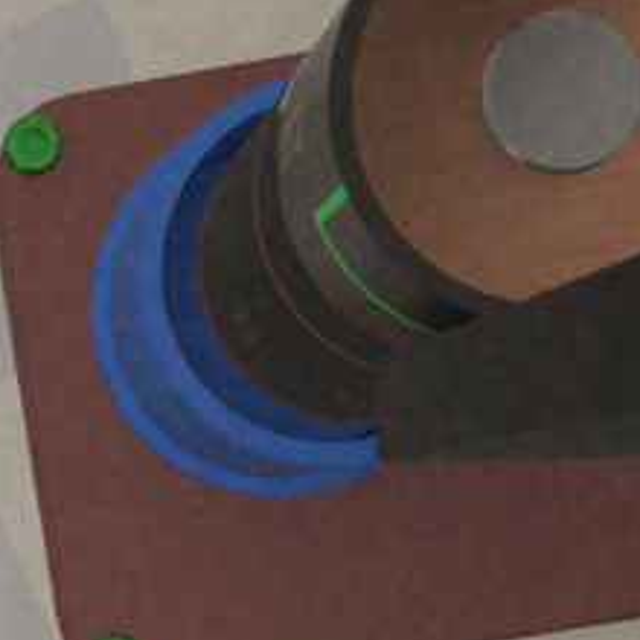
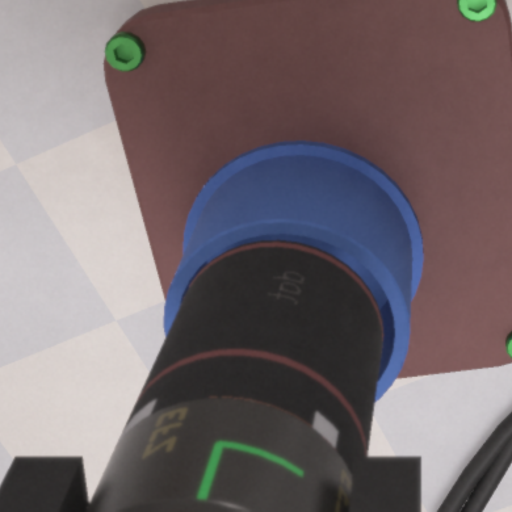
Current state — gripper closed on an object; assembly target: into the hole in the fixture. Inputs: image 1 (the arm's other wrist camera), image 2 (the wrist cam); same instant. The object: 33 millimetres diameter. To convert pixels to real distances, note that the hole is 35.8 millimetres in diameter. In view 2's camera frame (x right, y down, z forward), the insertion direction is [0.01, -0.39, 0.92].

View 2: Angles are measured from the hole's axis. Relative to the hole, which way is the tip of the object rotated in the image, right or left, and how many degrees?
Right, 2 degrees
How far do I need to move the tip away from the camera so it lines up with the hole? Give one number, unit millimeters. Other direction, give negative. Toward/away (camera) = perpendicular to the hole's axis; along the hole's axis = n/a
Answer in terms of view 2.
2
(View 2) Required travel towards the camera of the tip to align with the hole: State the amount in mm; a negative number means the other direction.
-2
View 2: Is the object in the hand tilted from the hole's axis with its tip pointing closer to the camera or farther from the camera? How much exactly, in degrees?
closer, 1 degree
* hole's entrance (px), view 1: [333, 269]
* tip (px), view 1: [357, 262]
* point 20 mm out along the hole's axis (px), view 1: [382, 235]
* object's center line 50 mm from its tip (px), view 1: [511, 135]
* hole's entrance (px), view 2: [286, 331]
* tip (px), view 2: [282, 329]
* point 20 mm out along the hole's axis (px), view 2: [270, 402]
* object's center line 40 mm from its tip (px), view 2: [234, 493]
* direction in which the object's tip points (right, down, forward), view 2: [0.04, -0.39, 0.92]
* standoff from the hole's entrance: 2 mm
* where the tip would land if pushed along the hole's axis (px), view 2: [284, 321]
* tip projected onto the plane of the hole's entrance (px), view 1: [351, 265]
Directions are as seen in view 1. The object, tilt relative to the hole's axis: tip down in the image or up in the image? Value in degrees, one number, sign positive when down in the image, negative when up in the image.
2
